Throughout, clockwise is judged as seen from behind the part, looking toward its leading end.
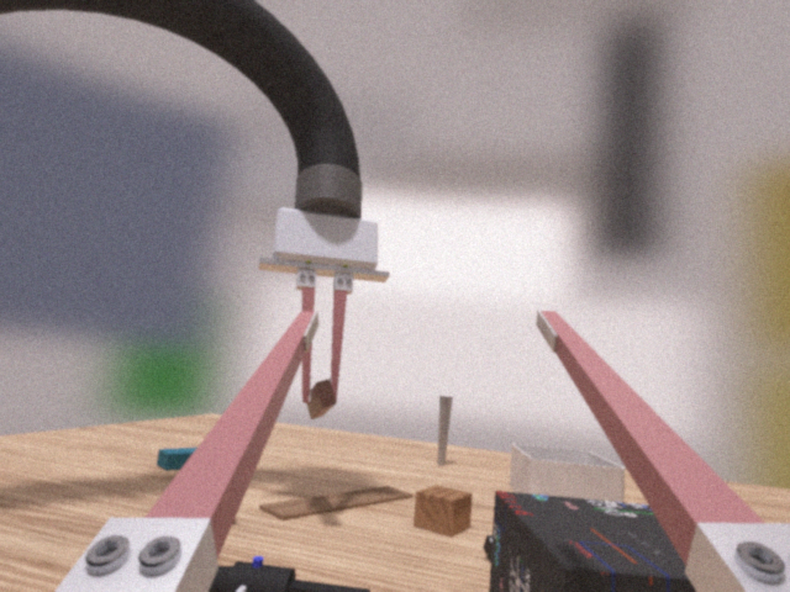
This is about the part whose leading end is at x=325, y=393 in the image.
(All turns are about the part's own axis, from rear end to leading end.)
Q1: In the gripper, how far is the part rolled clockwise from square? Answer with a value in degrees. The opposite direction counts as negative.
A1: +19
